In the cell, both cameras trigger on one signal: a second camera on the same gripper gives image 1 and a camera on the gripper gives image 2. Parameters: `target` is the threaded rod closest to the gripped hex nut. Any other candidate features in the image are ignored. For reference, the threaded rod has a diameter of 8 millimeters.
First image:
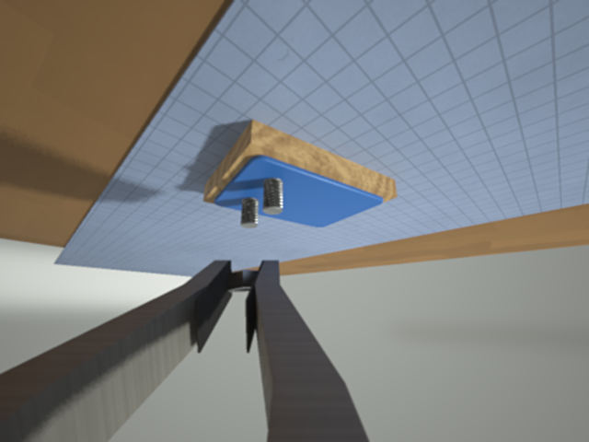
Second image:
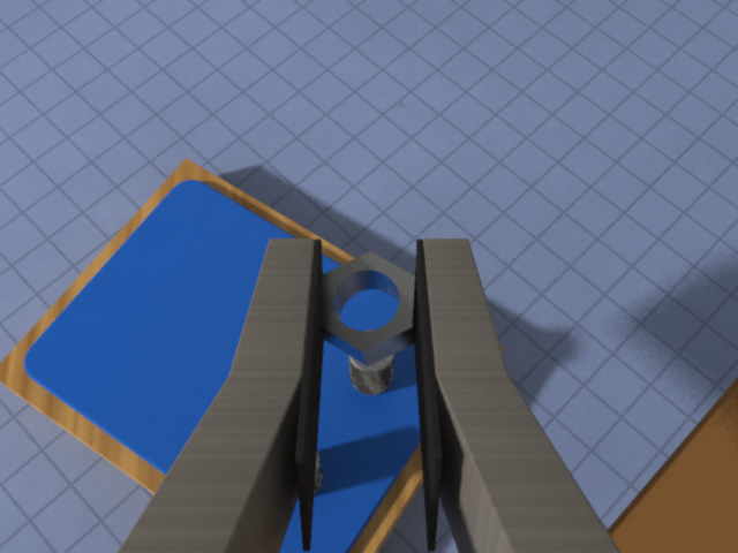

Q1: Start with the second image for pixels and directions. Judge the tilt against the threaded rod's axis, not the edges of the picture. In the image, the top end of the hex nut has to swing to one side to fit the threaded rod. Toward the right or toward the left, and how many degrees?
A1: Toward the right, 6°

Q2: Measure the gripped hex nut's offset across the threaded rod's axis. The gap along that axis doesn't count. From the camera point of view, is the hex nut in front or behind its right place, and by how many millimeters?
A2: In front, 3.4 mm

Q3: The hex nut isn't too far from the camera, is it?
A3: No, it isn't.
